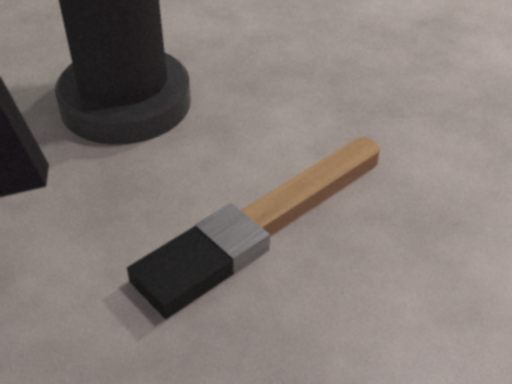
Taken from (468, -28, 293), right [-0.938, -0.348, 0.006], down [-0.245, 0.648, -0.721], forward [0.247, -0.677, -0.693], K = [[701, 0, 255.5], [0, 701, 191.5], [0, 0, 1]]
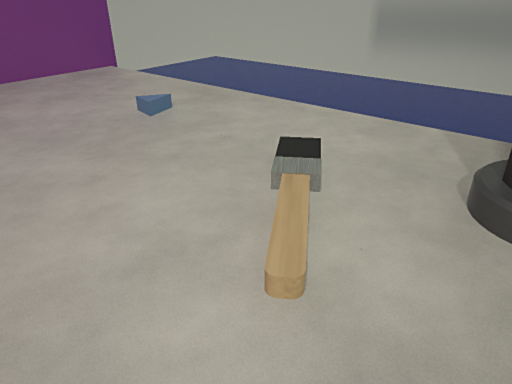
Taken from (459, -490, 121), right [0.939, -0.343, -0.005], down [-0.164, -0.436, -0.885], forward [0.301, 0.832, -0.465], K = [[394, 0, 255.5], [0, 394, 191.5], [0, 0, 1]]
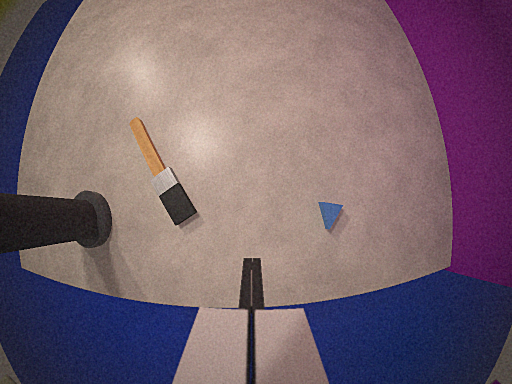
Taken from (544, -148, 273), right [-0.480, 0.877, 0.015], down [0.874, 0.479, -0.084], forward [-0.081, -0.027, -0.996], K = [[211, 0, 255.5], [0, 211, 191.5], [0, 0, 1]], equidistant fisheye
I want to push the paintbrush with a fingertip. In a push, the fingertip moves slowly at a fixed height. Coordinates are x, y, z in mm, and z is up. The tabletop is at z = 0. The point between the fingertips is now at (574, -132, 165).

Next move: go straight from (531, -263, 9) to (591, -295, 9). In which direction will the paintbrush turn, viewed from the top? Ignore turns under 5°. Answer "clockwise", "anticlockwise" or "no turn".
clockwise
